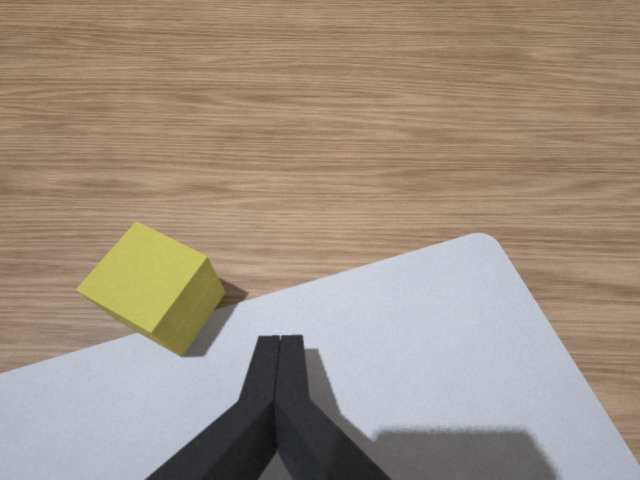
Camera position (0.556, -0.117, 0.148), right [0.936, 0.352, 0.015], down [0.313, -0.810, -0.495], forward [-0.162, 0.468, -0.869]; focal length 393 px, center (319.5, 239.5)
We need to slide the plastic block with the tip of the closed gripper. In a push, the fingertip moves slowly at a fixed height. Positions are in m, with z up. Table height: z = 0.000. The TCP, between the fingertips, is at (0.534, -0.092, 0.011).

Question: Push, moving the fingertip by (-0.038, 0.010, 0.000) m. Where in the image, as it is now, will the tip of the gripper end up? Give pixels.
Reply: (198, 295)

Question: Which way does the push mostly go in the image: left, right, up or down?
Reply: left

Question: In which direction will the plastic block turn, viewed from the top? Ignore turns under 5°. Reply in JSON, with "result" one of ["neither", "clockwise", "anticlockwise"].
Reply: {"result": "anticlockwise"}
